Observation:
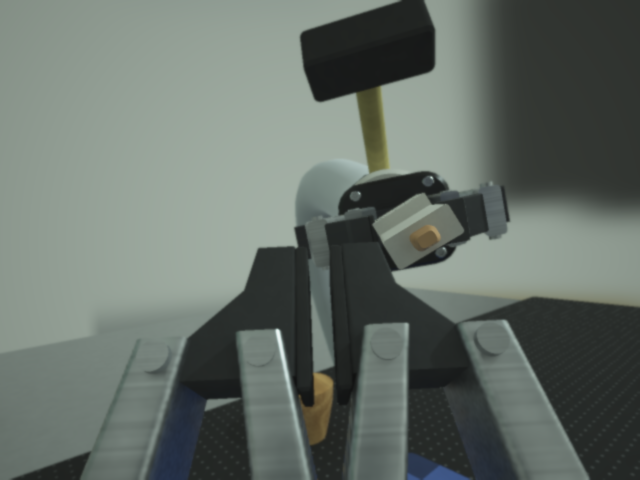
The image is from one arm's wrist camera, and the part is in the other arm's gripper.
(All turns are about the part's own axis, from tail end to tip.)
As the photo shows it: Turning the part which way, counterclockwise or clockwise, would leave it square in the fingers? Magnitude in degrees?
Clockwise, 21.1 degrees

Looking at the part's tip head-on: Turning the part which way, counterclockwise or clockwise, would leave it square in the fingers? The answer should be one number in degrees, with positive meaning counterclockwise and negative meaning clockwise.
-21.1
